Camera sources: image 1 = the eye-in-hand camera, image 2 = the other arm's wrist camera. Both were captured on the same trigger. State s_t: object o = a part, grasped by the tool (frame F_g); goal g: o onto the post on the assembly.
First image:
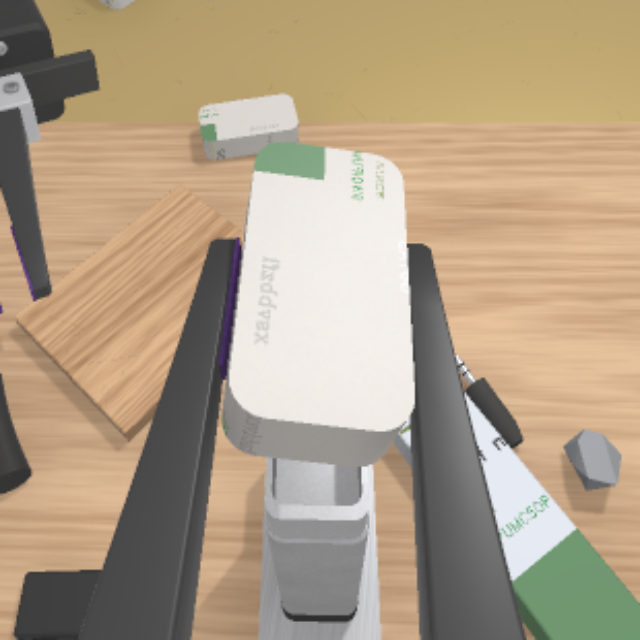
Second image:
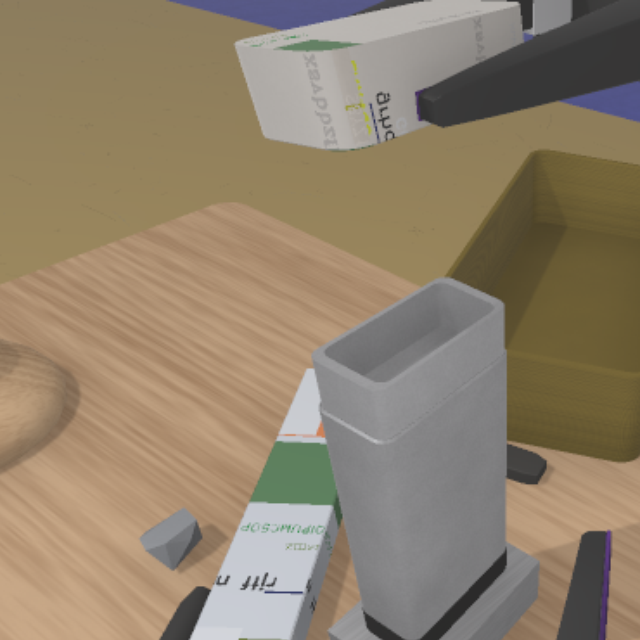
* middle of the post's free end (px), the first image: x=316, y=410
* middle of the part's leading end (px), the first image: x=311, y=312
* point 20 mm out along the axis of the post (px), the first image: x=316, y=372
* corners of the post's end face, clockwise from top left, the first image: x=273, y=319, x=361, y=320, x=369, y=520, x=264, y=518
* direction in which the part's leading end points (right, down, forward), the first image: [-0.14, 0.66, 0.74]
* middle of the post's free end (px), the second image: x=413, y=328
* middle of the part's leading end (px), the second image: x=405, y=109
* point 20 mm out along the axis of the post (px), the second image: x=406, y=253
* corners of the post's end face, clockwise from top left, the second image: x=304, y=355, x=443, y=274, x=509, y=304, x=377, y=394
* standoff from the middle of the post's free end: 50.4 mm
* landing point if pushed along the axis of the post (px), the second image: x=423, y=323
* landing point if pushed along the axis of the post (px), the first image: x=314, y=423

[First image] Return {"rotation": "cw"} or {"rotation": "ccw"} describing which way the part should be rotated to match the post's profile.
{"rotation": "ccw"}

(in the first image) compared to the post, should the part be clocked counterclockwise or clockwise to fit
counterclockwise

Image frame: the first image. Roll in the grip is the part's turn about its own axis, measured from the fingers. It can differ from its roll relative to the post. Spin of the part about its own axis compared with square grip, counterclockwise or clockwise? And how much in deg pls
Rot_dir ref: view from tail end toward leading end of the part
0°

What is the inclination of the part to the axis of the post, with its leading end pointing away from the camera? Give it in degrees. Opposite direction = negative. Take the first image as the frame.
0

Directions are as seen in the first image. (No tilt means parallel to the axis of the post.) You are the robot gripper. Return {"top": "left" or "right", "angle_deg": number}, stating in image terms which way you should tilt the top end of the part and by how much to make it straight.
{"top": "left", "angle_deg": 10}

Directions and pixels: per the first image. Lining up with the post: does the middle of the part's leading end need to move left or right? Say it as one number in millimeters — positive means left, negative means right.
-0.6

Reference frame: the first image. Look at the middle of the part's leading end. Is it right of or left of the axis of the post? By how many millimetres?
left, 0.6 mm

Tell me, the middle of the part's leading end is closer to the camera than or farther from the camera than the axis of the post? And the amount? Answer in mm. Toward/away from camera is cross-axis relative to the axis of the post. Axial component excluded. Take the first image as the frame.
closer, 2.9 mm

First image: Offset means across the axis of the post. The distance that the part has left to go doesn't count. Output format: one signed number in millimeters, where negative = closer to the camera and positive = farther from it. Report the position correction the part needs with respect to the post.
2.9
